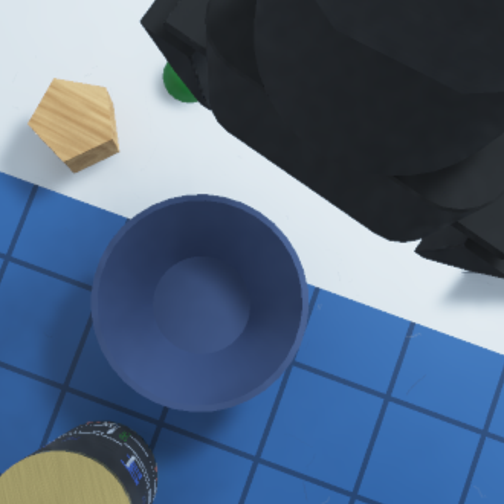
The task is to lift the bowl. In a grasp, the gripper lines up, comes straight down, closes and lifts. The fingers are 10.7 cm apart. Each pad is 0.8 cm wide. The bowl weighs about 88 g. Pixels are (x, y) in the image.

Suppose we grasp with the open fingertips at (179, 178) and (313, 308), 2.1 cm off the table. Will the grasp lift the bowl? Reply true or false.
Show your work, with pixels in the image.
Way in: clear.
The fingers overlap it by 2.3 cm from their tips.
They meet a corner or a slope.
That's too steep for friction to hold.
Answer: false
